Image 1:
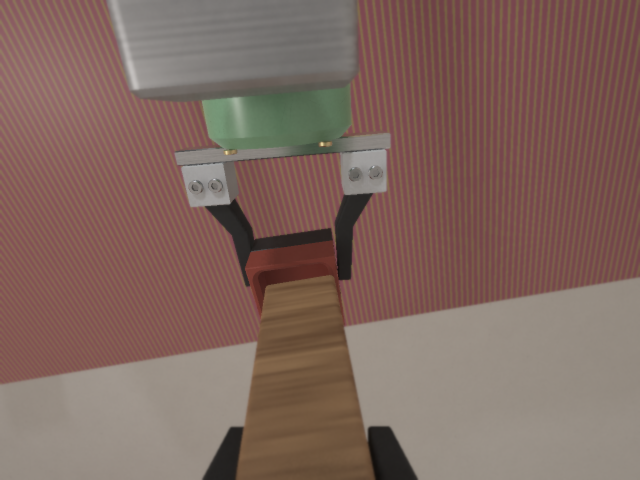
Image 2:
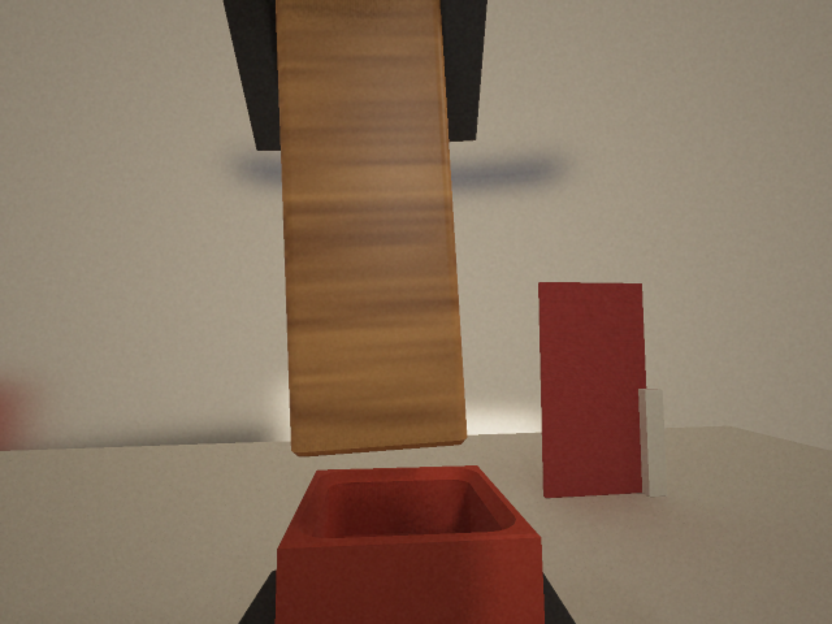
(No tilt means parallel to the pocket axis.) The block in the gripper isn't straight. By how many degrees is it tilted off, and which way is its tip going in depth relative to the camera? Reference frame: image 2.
2°, tip away from the camera
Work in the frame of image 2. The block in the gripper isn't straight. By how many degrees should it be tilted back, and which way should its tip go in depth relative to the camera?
2°, tip toward the camera
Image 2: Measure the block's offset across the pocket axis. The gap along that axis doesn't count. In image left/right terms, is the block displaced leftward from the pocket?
Yes
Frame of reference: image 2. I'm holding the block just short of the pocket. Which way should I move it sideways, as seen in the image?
Right.
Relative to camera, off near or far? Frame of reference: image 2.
Near
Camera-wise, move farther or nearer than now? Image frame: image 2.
Farther
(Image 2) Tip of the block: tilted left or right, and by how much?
Right by 3°
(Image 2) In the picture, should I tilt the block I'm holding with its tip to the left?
Yes
